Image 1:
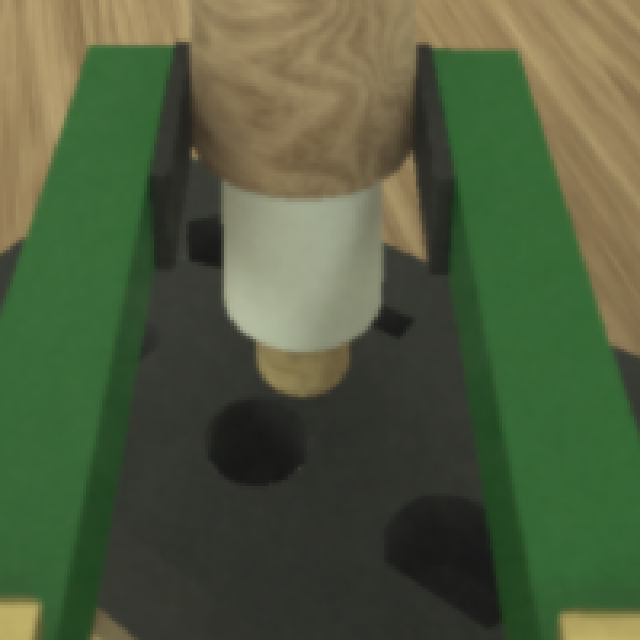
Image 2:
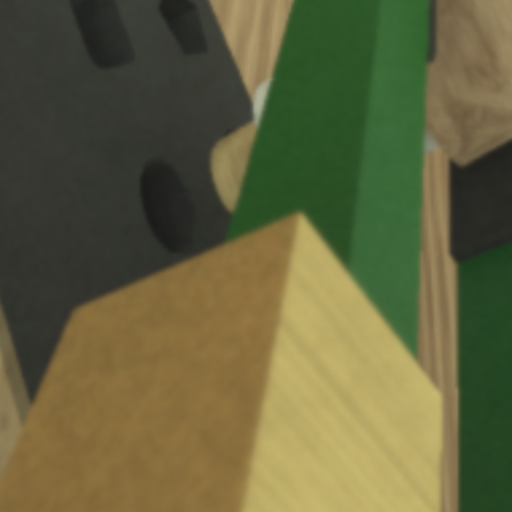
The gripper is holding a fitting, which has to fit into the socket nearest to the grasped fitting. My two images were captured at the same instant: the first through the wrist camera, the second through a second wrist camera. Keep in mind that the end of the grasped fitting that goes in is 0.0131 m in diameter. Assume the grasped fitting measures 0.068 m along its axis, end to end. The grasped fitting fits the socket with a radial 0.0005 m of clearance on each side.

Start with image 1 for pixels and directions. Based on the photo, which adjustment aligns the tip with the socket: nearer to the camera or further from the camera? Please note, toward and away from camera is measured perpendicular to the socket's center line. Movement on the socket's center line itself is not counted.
nearer
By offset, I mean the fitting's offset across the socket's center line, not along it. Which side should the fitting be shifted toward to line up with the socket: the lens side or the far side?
the lens side
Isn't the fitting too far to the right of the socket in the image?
Yes
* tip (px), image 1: (302, 360)
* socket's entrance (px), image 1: (258, 438)
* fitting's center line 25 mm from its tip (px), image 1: (302, 200)
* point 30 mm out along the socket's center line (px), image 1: (256, 241)
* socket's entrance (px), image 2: (169, 205)
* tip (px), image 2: (233, 181)
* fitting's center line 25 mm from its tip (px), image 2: (364, 104)
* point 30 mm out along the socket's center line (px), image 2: (336, 108)
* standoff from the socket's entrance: 6.7 mm
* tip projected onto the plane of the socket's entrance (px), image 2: (197, 201)
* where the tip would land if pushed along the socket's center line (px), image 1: (302, 401)
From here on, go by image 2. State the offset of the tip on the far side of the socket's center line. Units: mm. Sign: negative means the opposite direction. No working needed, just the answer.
8.6
